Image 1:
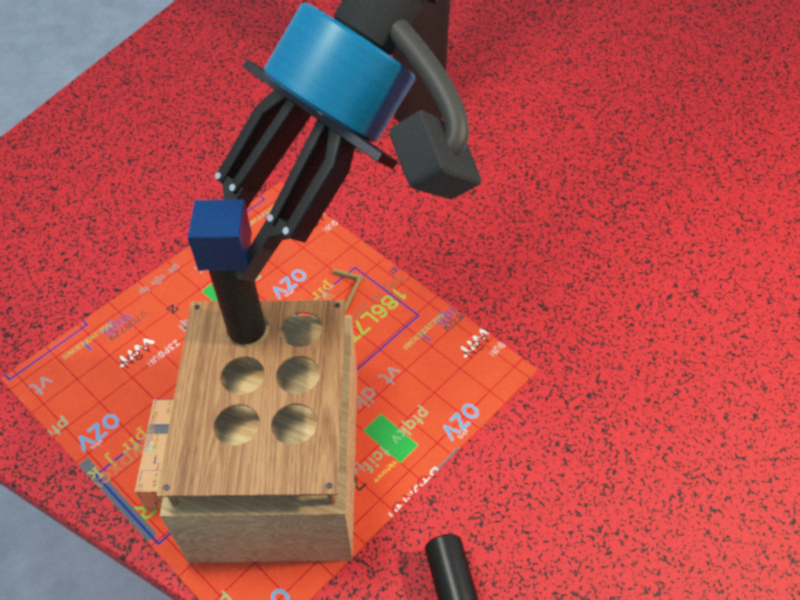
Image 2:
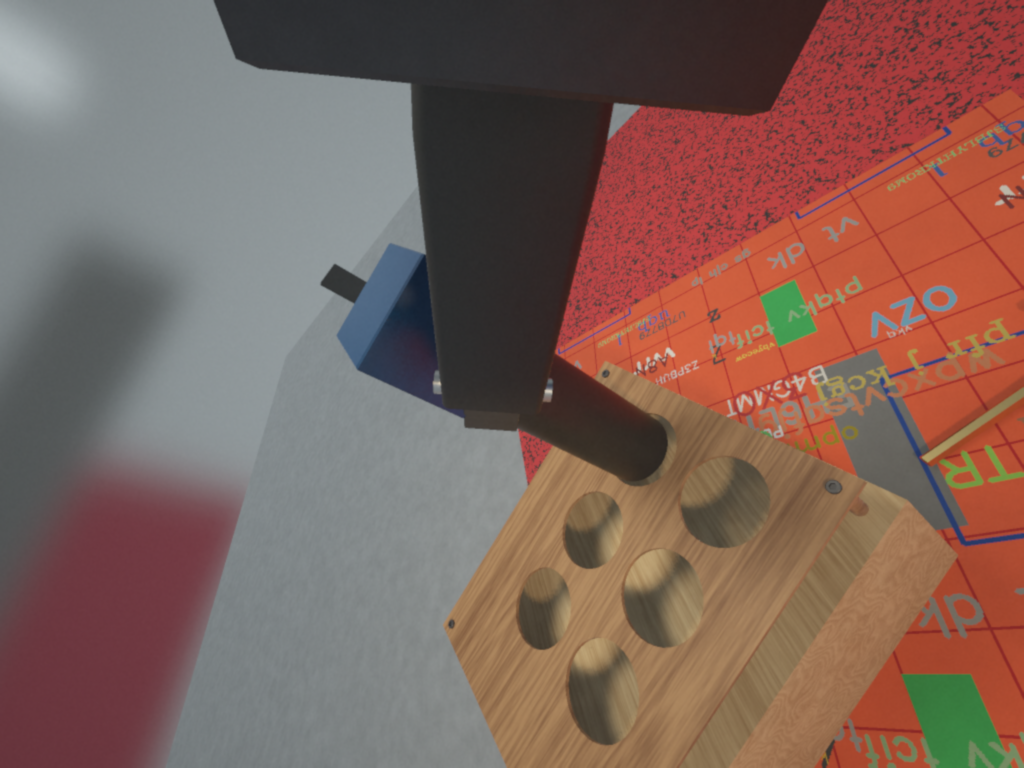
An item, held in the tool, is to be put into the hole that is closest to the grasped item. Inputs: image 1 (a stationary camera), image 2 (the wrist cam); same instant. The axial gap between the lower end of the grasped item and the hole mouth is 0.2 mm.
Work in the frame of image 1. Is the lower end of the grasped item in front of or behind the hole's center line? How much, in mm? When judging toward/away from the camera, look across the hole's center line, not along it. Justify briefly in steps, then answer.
Image 1: tip at (247, 330), hole at (248, 329)
Image 2: tip at (639, 449), hole at (641, 448)
Let g be the gap along the axis, d the offset away from image 1's camera, and s the offset to the right in image 1
s ≈ -0.7 mm
In image 1 it looks -0.2 mm out along the axis: 0.59 g + 0.81 d = -0.2
In image 2 it looks 0.6 mm across the axis (down is positive): -0.96 d - 0.26 s = 0.6
Solving: g = 0.3 mm, d = -0.4 mm
So: in front, 0.4 mm
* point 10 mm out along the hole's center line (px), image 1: (245, 321)
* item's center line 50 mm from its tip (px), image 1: (235, 288)
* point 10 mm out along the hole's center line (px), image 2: (627, 440)
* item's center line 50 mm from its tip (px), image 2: (557, 402)
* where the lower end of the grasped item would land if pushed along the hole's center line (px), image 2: (639, 449)
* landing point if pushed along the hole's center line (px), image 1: (247, 330)
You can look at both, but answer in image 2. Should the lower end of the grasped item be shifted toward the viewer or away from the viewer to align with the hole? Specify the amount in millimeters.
toward, 0.6 mm
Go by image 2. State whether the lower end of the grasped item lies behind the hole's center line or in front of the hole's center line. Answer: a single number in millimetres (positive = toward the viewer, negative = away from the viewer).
-0.6
